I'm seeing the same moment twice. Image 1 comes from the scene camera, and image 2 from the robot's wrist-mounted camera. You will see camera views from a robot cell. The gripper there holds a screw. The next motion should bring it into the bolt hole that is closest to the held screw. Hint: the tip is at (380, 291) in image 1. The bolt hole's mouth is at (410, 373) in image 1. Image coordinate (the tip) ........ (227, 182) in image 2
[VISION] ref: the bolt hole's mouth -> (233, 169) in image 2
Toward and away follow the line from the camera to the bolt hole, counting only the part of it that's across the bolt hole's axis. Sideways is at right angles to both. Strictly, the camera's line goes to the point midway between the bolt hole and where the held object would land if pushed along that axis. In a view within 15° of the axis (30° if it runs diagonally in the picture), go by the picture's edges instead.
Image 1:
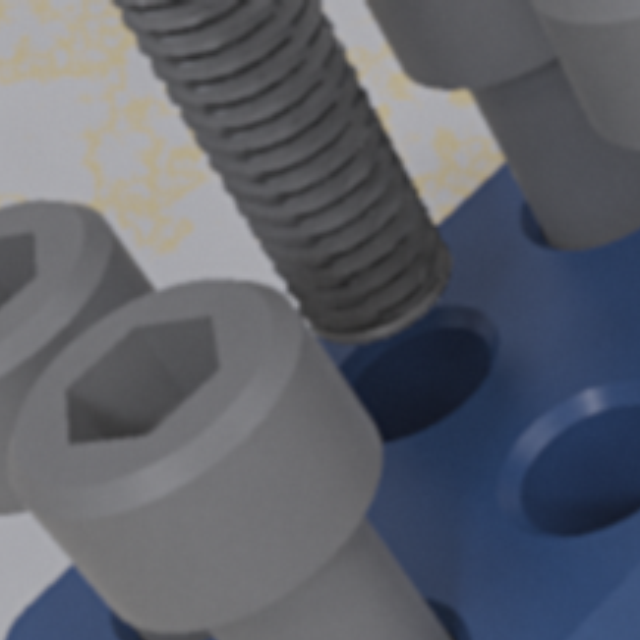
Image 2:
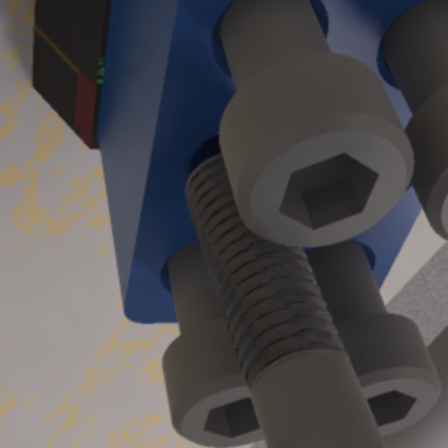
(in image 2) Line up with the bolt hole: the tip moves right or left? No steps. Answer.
right
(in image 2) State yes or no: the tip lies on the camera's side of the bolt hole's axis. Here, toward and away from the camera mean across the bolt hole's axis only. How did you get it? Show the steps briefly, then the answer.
Image 2: tip at (227, 182), bolt hole at (233, 169)
Image 1: tip at (380, 291), bolt hole at (410, 373)
Let g be the gap along the axis, d the offset away from image 2's camera, and s the offset to the right in image 2
s ≈ -2.2 mm
In image 2 it looks 2.4 mm out along the axis: 0.7 g + 0.71 d + 0.01 s = 2.4
In image 1 it looks 10.1 mm out along the axis: 0.84 g - 0.38 d - 0.4 s = 10.1
Solving: g = 8.7 mm, d = -5.1 mm
Answer: yes
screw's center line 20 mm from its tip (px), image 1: (307, 161)
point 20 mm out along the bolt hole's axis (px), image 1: (331, 248)
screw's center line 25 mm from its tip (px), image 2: (258, 266)
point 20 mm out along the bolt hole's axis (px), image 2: (251, 232)
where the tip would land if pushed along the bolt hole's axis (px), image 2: (220, 156)
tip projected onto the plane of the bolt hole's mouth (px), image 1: (413, 343)
